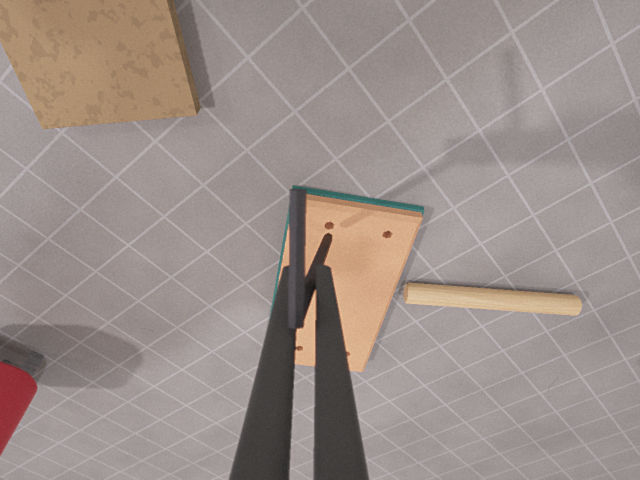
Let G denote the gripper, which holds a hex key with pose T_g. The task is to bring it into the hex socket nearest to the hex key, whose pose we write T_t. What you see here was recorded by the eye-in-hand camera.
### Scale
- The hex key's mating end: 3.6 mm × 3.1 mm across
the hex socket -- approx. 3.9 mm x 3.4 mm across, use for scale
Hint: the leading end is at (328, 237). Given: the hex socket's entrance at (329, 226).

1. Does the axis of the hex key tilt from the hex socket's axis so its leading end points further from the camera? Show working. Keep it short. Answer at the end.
If it were straight, the hex key would be seen about 37° from end-on
It's seen about 14° from end-on
Its back end leans 37 - 14 = 23° nearer to the camera, so its leading end points further from the camera
Final answer: Yes
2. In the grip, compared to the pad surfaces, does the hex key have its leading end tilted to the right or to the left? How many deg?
Right, 6 deg
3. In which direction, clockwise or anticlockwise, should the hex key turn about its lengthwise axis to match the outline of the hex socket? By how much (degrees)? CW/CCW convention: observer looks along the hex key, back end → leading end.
Hard to tell from this view: somewhere between 17 deg clockwise and 14 deg anticlockwise. I'd look again from closer, or from another side.
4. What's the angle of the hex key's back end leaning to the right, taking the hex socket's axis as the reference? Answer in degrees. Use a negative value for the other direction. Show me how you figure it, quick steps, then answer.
Leading end at (328, 237)
50 mm back along its center line: (311, 279)
If it were straight, that would be at (331, 345)
The difference has a component of 17.1 px to the left
At about 3.75 px/mm, that's 17.1 / 3.75 = 4.6 mm
Its back end leans asin(4.6 / 50) = 5° that way, so its leading end points to the right
Final answer: -5
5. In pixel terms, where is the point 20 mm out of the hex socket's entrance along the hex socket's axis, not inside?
(330, 259)
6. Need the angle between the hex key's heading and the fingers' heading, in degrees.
25 deg
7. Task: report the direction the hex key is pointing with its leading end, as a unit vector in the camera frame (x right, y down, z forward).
[0.10, -0.23, 0.97]
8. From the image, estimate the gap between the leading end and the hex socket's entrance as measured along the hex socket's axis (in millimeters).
7.1 mm
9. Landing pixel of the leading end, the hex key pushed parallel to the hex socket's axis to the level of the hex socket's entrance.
(328, 225)
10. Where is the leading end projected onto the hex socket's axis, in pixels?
(329, 237)
